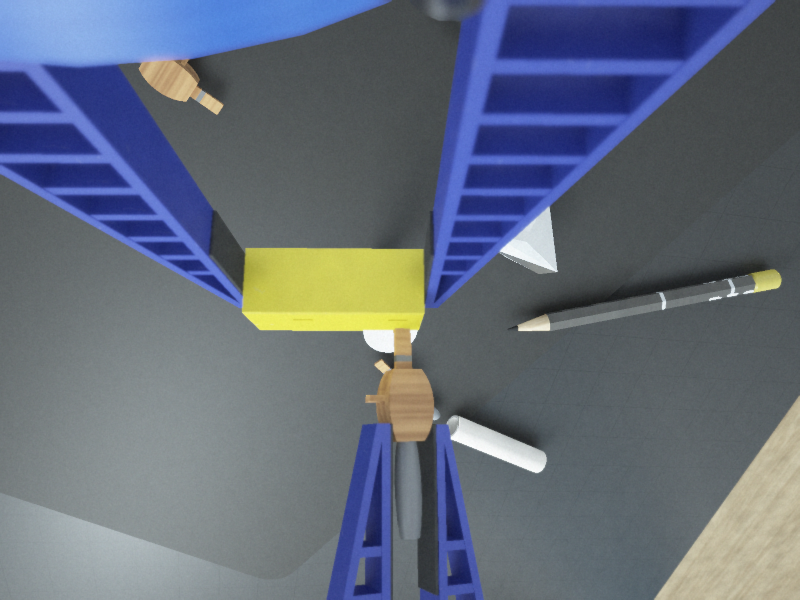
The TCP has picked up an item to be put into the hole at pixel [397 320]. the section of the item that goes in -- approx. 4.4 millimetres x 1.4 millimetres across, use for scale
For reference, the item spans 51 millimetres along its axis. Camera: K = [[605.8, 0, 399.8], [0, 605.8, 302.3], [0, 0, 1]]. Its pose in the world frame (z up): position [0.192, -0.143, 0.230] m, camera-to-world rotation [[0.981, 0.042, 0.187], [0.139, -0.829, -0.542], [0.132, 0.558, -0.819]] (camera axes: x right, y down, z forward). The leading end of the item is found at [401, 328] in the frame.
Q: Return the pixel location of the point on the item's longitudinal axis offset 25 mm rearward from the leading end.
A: [405, 426]

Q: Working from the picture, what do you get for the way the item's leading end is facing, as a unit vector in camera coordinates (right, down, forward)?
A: [-0.04, -0.97, 0.23]

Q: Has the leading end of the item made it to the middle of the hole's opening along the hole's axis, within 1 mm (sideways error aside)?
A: Yes

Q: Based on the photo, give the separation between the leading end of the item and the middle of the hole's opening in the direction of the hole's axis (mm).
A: 0.2

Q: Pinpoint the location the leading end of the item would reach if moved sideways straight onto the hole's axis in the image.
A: [397, 321]

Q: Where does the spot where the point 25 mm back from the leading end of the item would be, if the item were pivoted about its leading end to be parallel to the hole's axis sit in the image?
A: [402, 427]

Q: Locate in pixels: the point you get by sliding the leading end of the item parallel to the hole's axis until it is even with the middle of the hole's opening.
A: [401, 327]

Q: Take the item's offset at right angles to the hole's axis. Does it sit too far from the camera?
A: Yes.

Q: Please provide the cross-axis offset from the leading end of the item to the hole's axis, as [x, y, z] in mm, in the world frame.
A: [-2.8, 6.8, 6.3]

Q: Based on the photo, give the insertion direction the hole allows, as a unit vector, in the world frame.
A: [0.00, 0.68, -0.73]

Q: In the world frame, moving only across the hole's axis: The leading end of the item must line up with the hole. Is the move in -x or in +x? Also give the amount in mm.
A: 2.8 mm -x

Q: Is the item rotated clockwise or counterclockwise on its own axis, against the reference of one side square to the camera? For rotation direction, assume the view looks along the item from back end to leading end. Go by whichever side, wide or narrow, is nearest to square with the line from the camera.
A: Clockwise

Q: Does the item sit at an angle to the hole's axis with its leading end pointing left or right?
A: Left

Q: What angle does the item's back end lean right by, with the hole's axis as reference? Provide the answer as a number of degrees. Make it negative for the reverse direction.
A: 2

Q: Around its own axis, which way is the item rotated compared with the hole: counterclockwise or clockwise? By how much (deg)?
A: Unclear from this view: probably between 45° clockwise and 17° clockwise. A closer look or another angle would help.

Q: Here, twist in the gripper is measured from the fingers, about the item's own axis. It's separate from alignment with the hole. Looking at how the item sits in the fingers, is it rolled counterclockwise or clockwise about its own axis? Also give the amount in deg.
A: Unclear from this view: somewhere between 23° clockwise and 5° counterclockwise. A closer look or another angle would help.

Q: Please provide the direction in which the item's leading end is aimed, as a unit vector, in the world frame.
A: [-0.04, 0.68, -0.74]
